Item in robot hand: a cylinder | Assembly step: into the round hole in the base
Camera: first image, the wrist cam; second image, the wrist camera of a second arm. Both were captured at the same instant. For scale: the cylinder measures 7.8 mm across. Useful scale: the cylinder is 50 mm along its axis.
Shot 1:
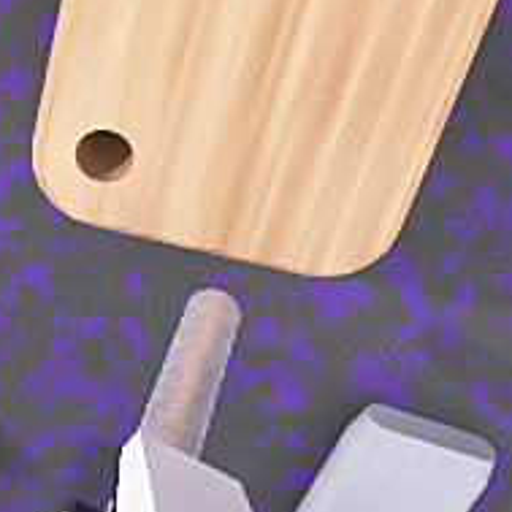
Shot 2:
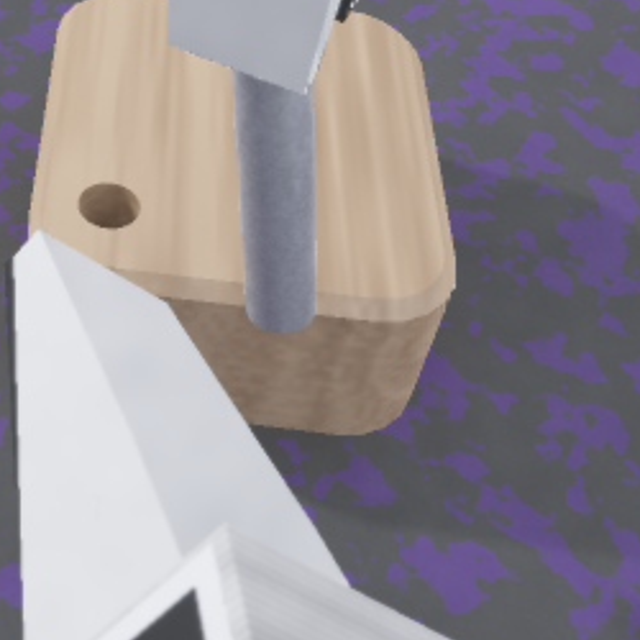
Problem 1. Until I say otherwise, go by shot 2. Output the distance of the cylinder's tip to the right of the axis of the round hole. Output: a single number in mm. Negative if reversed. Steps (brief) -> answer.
Leading end at (280,311), round hole at (109,205)
Gap along the axis ≈ 4.3 mm
Pushed straight in, it lands at (274,334)
Its miss has a component of 185.8 px to the right
Scale that way ≈ 8.34 px/mm
Offset = 185.8 / 8.34 = 22.3 mm
Answer: 22.3
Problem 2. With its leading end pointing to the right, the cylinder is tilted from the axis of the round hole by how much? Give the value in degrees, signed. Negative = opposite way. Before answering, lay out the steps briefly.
Leading end at (280,311)
30 mm back along its center line: (273,111)
If it were straight, that would be at (332,117)
The difference has a component of 58.3 px to the left
At about 10.4 px/mm, that's 58.3 / 10.4 = 5.6 mm
Its tail end leans asin(5.6 / 30) = 11° that way, so its leading end points to the right
Answer: 11
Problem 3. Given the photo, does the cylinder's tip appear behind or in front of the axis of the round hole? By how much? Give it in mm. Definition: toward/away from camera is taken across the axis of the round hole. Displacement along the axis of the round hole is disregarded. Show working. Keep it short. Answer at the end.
Shot 2: leading end at (280,311), round hole at (109,205)
Shot 1: leading end at (214,310), round hole at (104,156)
Let g be the gap along the axis, d the offset away from shot 2's camera, and s the offset to the right in shot 2
s ≈ 22.3 mm
In shot 2 it looks -9.6 mm out along the axis: 0.69 g + 0.72 d - 0.07 s = -9.6
In shot 1 it looks 18.4 mm out along the axis: 0.46 g - 0.88 d + 0.13 s = 18.4
Solving: g = 4.4 mm, d = -15.3 mm
Answer: in front, 15.3 mm
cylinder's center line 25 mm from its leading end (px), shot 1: (178,413)
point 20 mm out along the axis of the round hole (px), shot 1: (89,231)
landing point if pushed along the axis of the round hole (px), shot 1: (214,293)
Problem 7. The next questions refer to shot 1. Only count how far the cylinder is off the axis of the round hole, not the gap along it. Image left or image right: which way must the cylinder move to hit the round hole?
Image left
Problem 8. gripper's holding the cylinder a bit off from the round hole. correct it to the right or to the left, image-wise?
to the left
